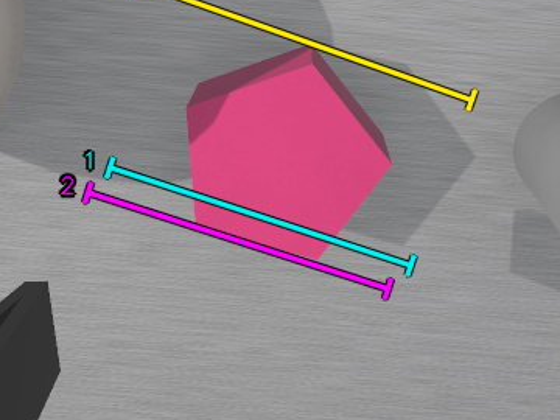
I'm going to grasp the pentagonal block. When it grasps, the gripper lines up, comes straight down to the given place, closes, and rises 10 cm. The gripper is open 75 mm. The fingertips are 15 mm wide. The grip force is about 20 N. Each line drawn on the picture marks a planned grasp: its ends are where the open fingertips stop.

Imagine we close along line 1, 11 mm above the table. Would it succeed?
Yes.
